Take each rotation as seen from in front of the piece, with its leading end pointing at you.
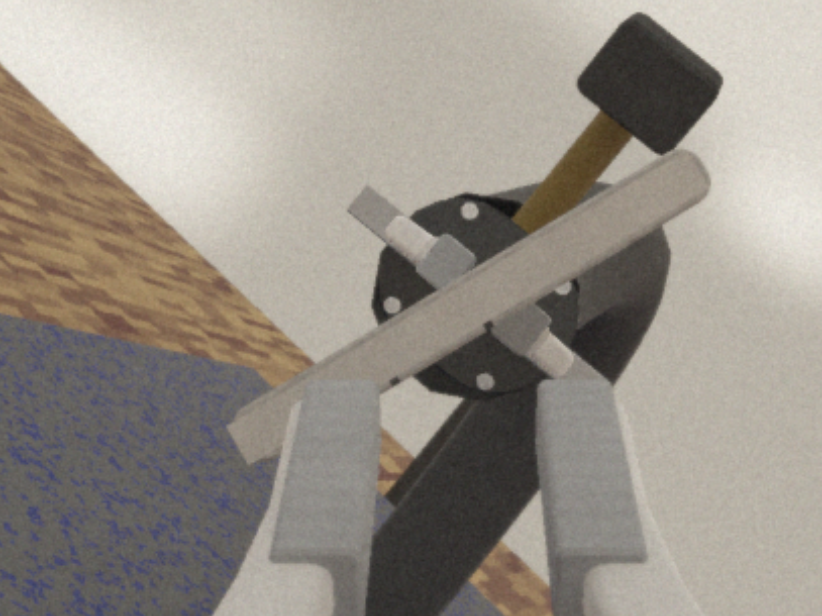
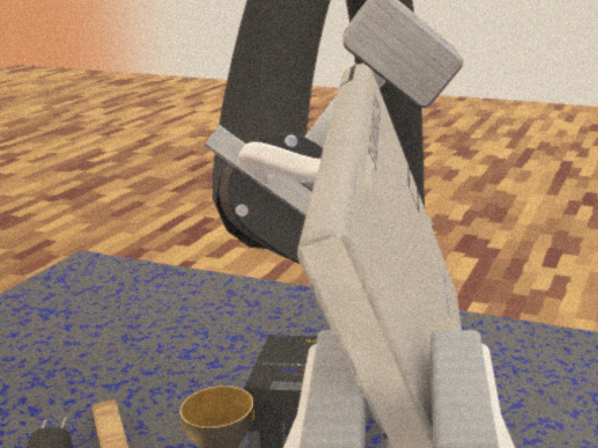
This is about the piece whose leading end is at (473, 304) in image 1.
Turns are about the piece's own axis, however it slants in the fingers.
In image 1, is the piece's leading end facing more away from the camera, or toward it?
Toward
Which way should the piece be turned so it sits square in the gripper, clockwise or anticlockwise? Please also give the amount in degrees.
Anticlockwise, 20 degrees
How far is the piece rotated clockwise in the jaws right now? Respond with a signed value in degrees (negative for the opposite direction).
20
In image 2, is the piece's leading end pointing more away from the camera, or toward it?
Away
